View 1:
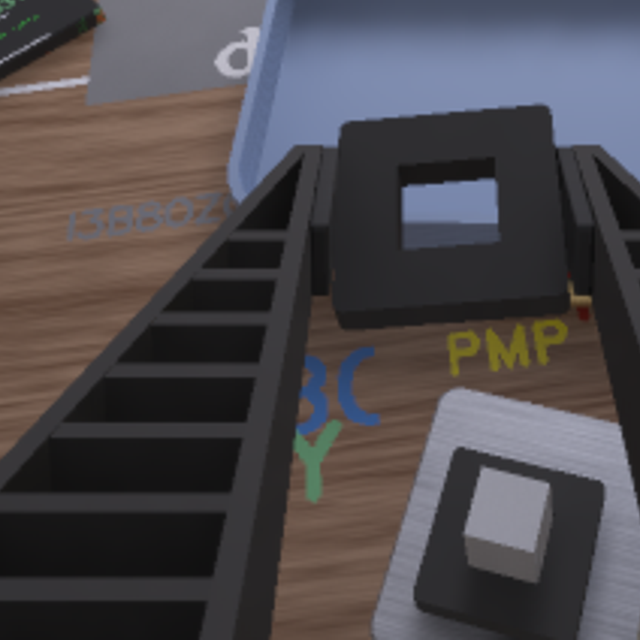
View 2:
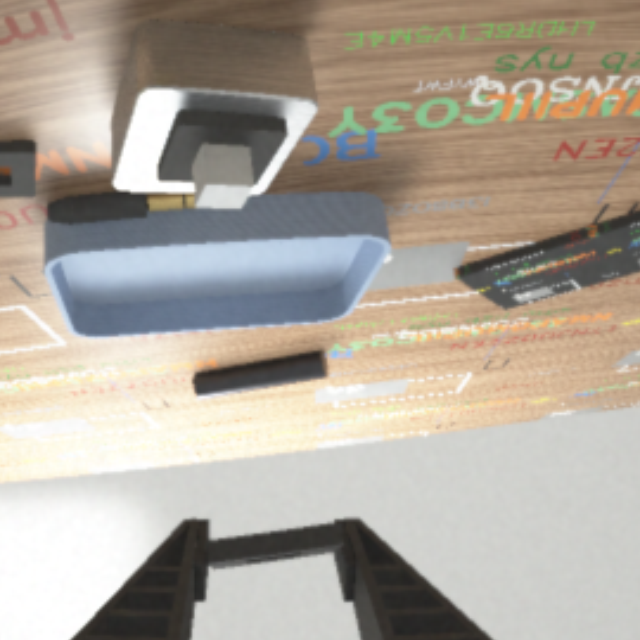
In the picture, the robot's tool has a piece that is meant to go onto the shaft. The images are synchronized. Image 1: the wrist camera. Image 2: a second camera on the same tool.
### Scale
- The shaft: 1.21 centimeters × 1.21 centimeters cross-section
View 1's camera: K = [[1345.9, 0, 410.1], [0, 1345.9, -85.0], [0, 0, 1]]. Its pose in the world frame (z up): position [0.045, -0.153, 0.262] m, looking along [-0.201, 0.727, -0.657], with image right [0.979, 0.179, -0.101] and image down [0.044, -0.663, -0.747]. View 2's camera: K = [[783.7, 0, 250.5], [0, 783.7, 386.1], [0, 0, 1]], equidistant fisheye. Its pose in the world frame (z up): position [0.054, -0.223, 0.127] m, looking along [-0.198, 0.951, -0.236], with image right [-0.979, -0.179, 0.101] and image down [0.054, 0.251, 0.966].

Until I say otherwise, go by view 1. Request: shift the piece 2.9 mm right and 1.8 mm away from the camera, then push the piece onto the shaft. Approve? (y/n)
No. Swing the piece's rear end 2° right and 2° away from the camera, pivoting on its leading end. Twist it 17° clockwise, as seen from its rear end. Then make that move, and push it straight on.
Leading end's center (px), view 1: [451, 223]
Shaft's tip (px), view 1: [507, 508]
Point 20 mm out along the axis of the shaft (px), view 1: [500, 451]
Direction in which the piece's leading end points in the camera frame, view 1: [0.14, 0.72, 0.68]
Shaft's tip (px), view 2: [224, 197]
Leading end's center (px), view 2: [271, 536]
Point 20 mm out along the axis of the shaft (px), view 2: [231, 270]
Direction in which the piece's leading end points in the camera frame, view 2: [-0.14, -0.95, 0.27]
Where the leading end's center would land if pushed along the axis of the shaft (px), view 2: [234, 192]
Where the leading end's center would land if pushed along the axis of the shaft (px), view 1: [491, 521]
